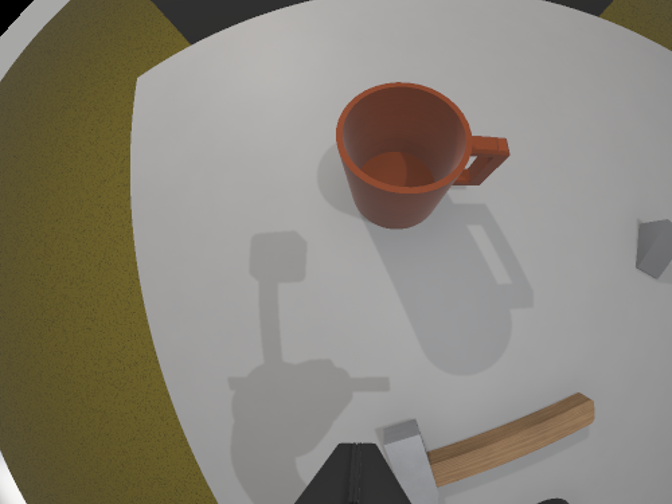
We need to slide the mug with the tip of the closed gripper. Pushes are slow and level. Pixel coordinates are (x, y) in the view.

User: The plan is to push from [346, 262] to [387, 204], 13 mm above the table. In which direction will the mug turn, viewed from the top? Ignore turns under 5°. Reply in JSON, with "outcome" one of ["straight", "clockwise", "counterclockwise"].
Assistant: {"outcome": "straight"}
